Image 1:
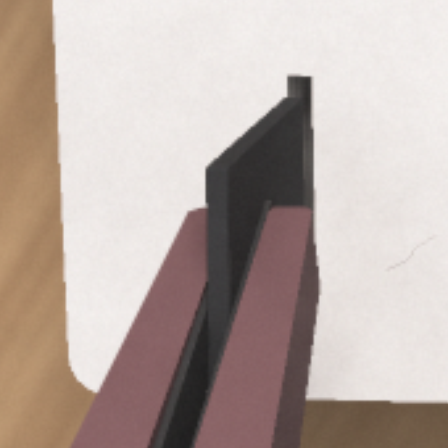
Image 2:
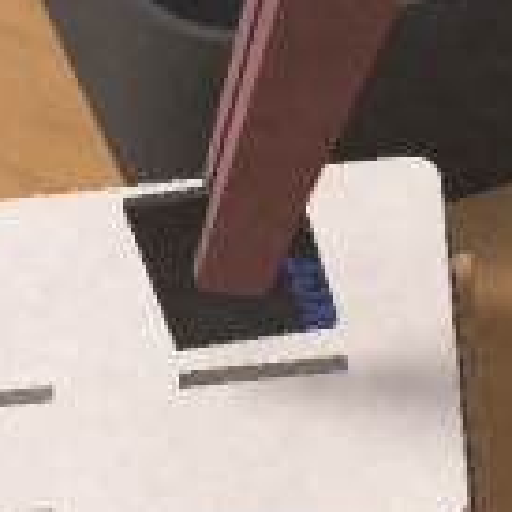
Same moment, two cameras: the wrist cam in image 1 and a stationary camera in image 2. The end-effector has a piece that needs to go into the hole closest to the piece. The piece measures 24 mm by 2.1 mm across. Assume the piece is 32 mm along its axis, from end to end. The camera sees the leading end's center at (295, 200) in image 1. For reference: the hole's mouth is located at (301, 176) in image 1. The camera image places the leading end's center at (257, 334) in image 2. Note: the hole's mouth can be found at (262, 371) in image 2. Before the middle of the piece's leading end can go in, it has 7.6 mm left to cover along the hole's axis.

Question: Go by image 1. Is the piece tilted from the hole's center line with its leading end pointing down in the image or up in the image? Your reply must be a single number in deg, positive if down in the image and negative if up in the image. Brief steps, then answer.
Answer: Leading end at (295, 200)
30 mm back along its center line: (224, 292)
If it were straight, that would be at (213, 315)
The difference has a component of 22.7 px up in the image
At about 10.5 px/mm, that's 22.7 / 10.5 = 2.2 mm
Its rear end leans asin(2.2 / 30) = 4° that way, so its leading end points down in the image
Answer: +4

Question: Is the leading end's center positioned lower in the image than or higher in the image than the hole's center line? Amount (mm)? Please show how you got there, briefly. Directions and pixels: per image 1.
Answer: Leading end at (295, 200), hole at (301, 176)
Gap along the axis ≈ 7.6 mm
Pushed straight in, it lands at (310, 178)
Its miss has a component of 1.9 px down in the image
Scale that way ≈ 8.01 px/mm
Offset = 1.9 / 8.01 = 0.2 mm
Answer: Lower, 0.2 mm
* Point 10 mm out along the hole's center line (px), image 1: (280, 205)
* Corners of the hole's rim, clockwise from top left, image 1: (287, 75), (311, 75), (316, 275), (291, 274)
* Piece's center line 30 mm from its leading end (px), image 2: (212, 199)
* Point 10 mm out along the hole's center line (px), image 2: (253, 331)
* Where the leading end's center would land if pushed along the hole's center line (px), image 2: (264, 365)

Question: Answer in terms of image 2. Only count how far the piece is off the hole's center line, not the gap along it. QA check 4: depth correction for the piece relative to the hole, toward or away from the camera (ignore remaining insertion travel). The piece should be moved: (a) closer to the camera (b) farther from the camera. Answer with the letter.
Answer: a

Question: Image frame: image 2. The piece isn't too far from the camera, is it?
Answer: Yes, it is.
